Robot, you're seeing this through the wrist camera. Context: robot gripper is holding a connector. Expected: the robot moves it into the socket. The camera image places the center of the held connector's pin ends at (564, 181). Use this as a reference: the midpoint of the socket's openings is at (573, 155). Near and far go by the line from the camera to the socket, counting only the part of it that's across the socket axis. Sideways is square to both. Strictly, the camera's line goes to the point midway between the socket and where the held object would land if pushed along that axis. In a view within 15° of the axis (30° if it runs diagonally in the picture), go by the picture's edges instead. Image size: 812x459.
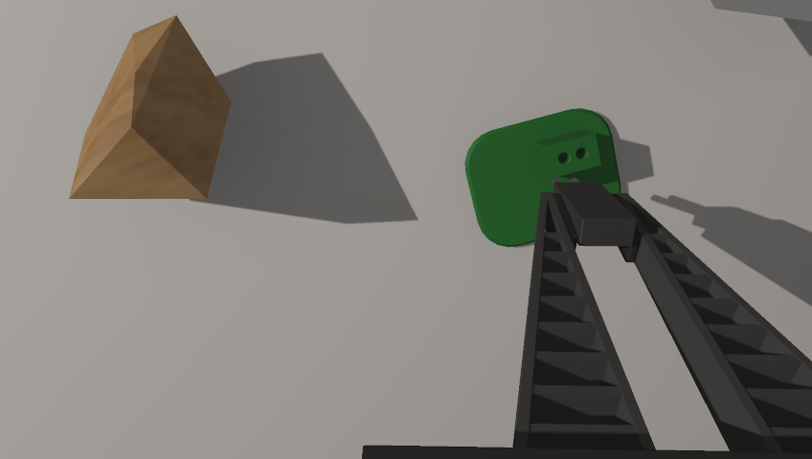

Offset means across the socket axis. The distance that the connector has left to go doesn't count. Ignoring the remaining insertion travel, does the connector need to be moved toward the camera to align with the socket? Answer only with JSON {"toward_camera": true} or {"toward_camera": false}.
{"toward_camera": false}

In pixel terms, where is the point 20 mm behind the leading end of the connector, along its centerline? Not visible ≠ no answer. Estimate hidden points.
(585, 205)

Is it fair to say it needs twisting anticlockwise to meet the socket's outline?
Yes

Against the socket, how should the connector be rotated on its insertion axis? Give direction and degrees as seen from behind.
Anticlockwise 15°

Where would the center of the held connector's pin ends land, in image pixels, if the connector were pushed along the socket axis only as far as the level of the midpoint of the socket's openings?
(554, 174)

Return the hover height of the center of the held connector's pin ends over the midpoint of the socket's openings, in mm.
11.1

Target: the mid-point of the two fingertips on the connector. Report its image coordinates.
(581, 204)

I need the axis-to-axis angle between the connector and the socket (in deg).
7
